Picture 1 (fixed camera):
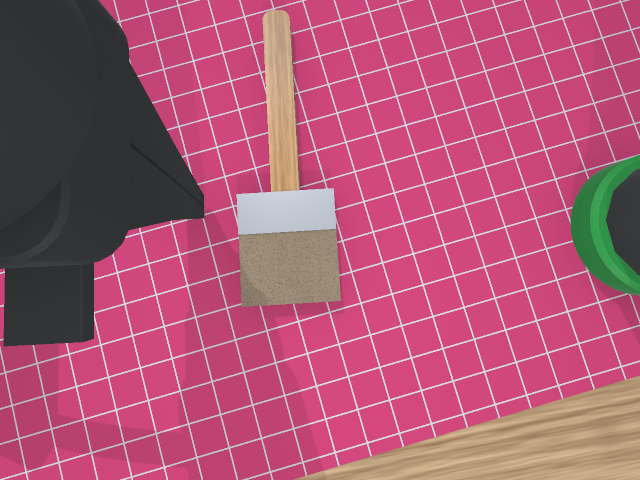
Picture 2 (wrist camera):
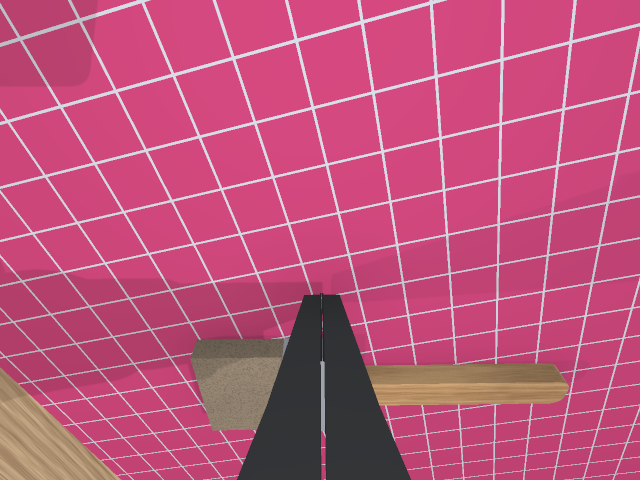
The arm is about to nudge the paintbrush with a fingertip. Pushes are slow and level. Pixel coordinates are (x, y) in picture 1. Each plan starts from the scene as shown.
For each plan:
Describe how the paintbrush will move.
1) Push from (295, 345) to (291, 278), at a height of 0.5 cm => It slides along with almost no turn.
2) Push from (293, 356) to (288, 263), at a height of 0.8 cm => It slides along with almost no turn.
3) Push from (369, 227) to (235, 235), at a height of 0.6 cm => It slides, and turns clockwise by about 35° (seen from above).
